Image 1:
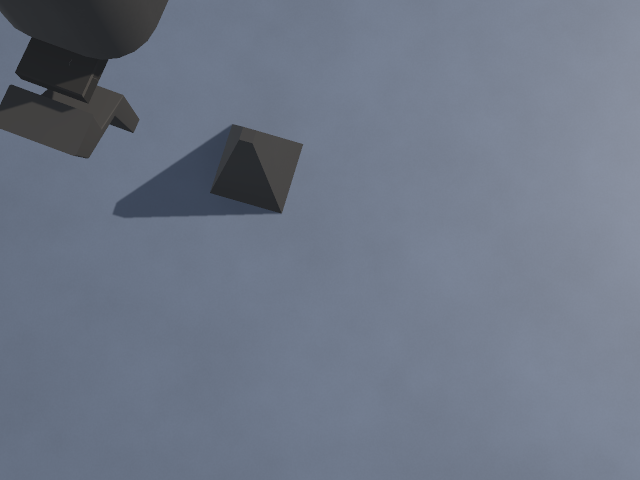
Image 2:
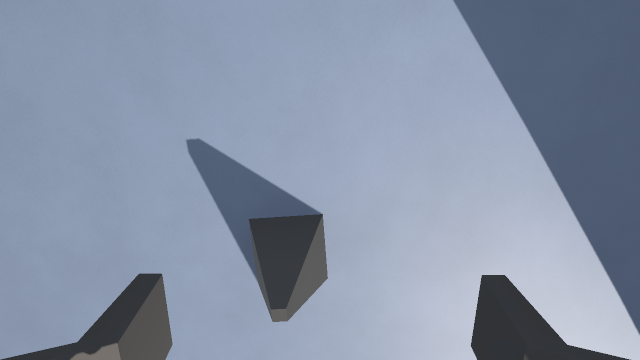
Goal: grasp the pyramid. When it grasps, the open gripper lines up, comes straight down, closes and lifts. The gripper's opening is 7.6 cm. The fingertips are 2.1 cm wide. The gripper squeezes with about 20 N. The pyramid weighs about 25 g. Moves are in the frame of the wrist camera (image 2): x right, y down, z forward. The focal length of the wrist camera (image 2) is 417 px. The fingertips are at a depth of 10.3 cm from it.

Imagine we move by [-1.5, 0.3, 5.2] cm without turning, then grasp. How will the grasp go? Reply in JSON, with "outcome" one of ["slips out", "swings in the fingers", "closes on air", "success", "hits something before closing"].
{"outcome": "closes on air"}

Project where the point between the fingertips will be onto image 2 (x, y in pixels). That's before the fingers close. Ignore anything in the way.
[280, 275]

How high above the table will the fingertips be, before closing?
5.2 cm

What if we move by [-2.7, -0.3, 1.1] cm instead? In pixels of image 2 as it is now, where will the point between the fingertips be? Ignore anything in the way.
[222, 289]

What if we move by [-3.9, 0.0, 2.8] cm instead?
[196, 283]

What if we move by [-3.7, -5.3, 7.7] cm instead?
[235, 131]

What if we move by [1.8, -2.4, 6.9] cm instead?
[364, 200]
